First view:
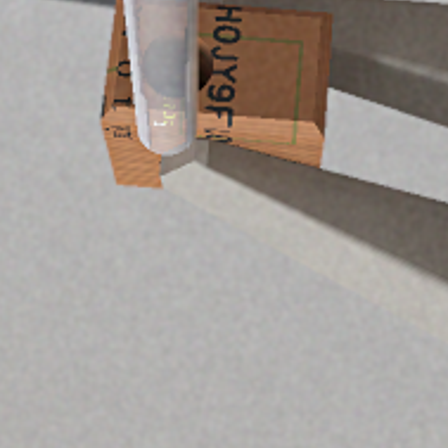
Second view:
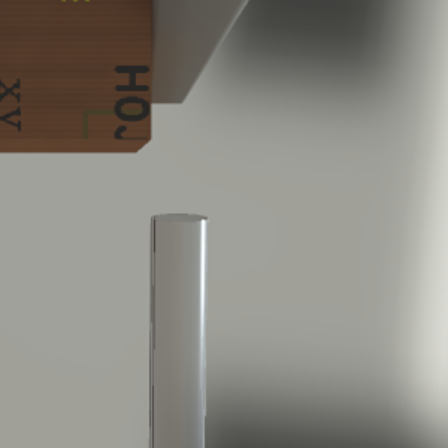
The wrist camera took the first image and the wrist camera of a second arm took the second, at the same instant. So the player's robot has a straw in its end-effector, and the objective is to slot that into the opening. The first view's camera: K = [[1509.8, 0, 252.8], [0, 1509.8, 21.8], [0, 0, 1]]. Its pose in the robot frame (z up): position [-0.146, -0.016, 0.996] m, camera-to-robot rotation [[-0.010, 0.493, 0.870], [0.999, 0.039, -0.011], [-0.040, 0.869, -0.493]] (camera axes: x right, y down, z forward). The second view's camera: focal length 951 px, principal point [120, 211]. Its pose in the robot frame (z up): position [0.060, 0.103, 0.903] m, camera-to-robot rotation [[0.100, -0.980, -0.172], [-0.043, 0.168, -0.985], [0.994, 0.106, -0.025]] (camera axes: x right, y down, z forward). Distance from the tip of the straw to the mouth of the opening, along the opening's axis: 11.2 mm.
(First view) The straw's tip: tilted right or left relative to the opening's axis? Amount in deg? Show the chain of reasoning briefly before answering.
Tip at [167, 126]
30 mm back along its center line: [162, 38]
If it were straight, that would be at [155, 38]
The difference has a component of 7.3 px right
At about 8.64 px/mm, that's 7.3 / 8.64 = 0.8 mm
Its back end leans asin(0.8 / 30) = 2° that way, so its tip points left
Final answer: 2° left

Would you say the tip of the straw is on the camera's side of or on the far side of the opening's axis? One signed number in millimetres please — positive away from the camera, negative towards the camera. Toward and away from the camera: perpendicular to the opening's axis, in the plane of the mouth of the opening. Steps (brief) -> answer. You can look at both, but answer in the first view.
The first view: tip at [167, 126], opening at [177, 64]
The second view: tip at [179, 217], opening at [82, 137]
Let g be the gap along the axis, d the offset away from the first view's camera, and s the offset to the right in the first view
s ≈ -2.4 mm
In the first view it looks -8.1 mm out along the axis: 0.38 g + 0.93 d + 0.01 s = -8.1
In the second view it looks 11.3 mm out along the axis: 1.0 g - 0.02 d + 0.09 s = 11.3
Solving: g = 11.3 mm, d = -13.3 mm
Final answer: -13.3
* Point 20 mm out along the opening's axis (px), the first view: [171, 7]
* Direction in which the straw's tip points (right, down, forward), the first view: [-0.03, 0.40, 0.91]
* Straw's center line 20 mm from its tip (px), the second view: [177, 355]
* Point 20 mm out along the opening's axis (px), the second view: [83, 277]
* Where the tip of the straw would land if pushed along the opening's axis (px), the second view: [180, 137]
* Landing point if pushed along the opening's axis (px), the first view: [171, 153]
